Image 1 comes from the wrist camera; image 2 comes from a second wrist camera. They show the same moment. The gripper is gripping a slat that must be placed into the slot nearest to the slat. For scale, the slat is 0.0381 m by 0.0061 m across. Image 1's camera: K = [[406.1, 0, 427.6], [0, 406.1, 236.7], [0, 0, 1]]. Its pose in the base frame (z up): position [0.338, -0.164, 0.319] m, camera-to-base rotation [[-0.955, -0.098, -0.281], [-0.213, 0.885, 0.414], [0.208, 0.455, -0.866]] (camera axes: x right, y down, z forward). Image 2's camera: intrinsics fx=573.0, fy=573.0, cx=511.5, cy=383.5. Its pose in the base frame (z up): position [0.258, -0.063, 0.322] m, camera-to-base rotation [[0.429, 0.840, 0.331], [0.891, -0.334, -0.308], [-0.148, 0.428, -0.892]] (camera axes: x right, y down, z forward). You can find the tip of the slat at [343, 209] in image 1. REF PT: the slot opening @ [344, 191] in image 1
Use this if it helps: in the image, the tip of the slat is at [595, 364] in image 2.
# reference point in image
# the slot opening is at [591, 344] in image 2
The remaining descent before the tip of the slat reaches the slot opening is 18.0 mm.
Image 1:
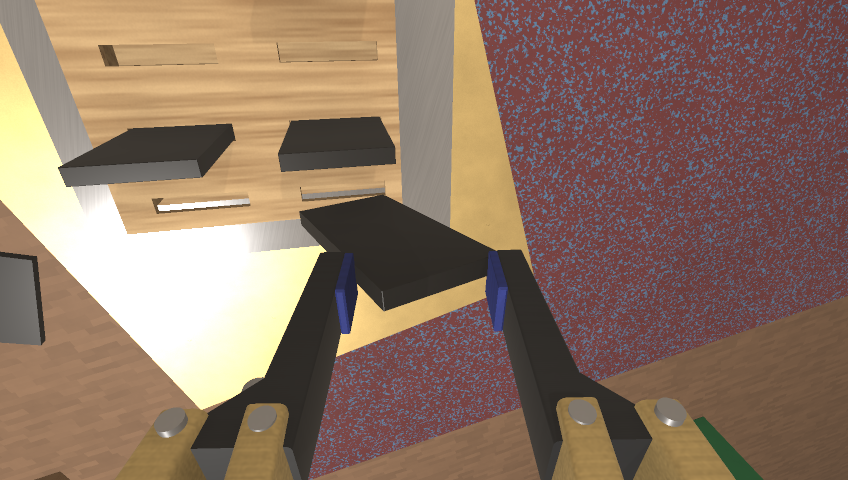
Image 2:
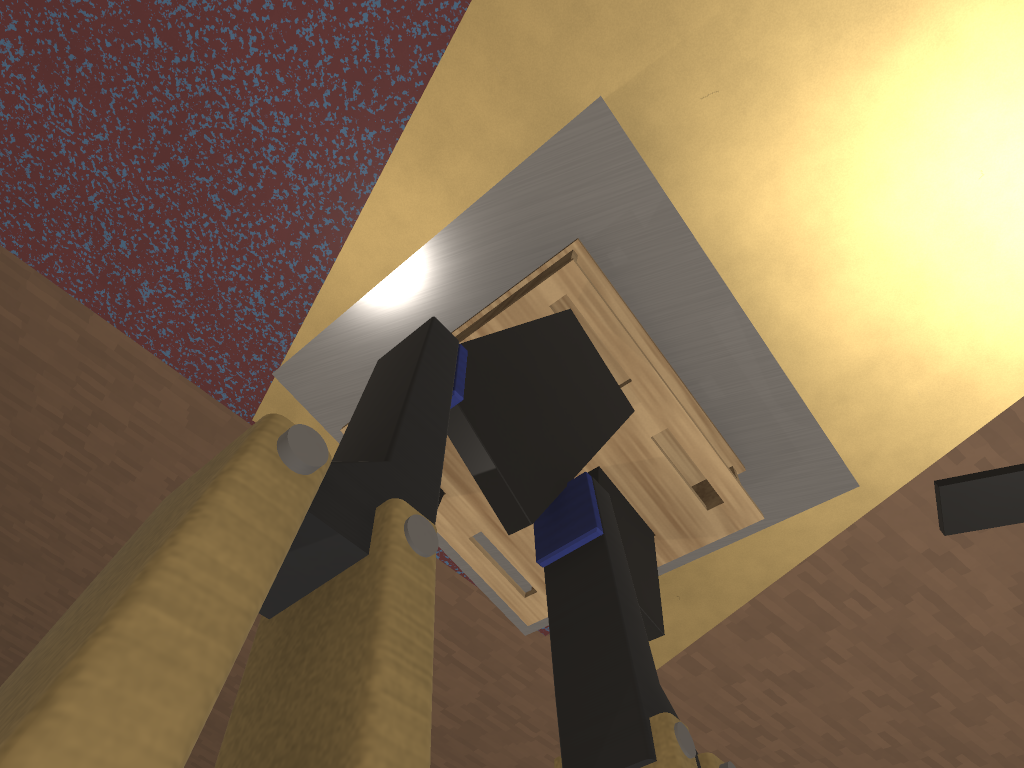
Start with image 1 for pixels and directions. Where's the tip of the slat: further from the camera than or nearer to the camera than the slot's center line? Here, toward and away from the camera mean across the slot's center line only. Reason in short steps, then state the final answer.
Image 1: tip at [343, 209], slot at [344, 191]
Image 2: tip at [595, 364], slot at [591, 344]
Let g be the gap along the axis, d the offset away from image 1's camera, and s the offset to the right in image 1
s ≈ -0.6 mm
In image 1 it looks 7.8 mm out along the axis: 0.36 g + 0.93 d = 7.8
In image 2 it looks 6.2 mm out along the axis: 0.37 g - 0.56 d - 0.74 s = 6.2
Solving: g = 17.8 mm, d = 1.5 mm
Answer: further

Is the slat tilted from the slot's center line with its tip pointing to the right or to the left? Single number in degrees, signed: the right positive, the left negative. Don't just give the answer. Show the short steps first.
Tip at [343, 209]
50 mm back along its center line: [394, 244]
If it were straight, that would be at [348, 269]
The difference has a component of 48.0 px to the right
At about 3.03 px/mm, that's 48.0 / 3.03 = 15.8 mm
Its rear end leans asin(15.8 / 50) = 18° that way, so its tip points to the left
Answer: -18

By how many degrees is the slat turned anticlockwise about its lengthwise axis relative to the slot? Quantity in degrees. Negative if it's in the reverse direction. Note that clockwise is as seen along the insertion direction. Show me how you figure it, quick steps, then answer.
Across its tip, its midline runs from [343, 202] to [344, 215]
Matched to the slot, that would run from [343, 202] to [344, 215]
So it's rolled about 0°
Answer: 0

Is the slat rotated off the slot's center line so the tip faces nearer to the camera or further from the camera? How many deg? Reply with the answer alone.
8° further
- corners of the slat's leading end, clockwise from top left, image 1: [298, 211], [383, 194], [384, 207], [301, 225]
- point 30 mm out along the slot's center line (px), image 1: [346, 217]
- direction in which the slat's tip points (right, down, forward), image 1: [-0.51, -0.29, 0.81]
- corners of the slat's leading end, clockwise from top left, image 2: [556, 318], [570, 308], [635, 410], [619, 419]
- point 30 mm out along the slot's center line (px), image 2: [589, 380]
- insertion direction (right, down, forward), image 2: [0.15, -0.43, 0.89]
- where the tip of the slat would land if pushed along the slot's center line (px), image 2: [596, 343]
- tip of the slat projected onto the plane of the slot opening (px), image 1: [342, 194]
